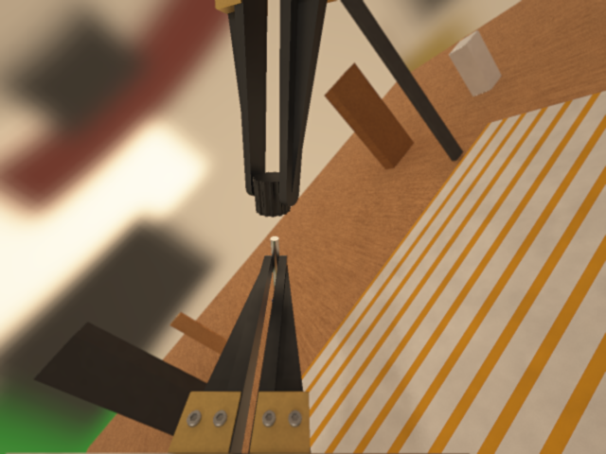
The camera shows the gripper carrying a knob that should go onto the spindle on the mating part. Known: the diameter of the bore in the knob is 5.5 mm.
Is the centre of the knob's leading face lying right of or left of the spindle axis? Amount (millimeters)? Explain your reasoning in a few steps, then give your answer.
Leading end at [273, 209], spindle at [274, 238]
Gap along the axis ≈ 19.0 mm
Pushed straight on, it lands at [275, 236]
Its miss has a component of 0.6 px right
Scale that way ≈ 1.58 px/mm
Offset = 0.6 / 1.58 = 0.4 mm
=> 0.4 mm right
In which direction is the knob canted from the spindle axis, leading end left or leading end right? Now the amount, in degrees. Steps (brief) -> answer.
Leading end at [273, 209]
20 mm back along its center line: [271, 177]
If it were straight, that would be at [271, 177]
The difference has a component of 0.1 px right
At about 1.78 px/mm, that's 0.1 / 1.78 = 0.1 mm
Its tail end leans asin(0.1 / 20) = 0° that way
=> 0°
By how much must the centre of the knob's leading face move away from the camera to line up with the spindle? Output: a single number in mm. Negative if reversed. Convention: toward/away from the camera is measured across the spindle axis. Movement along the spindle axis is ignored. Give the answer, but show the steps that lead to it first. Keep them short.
Leading end at [273, 209], spindle at [274, 238]
Gap along the axis ≈ 19.0 mm
Pushed straight on, it lands at [275, 236]
Its miss has a component of 1.5 px away from the camera
Scale that way ≈ 0.8 px/mm
Offset = 1.5 / 0.8 = 1.9 mm
=> -1.9
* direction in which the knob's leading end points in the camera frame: [0.00, 0.89, 0.46]
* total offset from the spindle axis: 1.9 mm
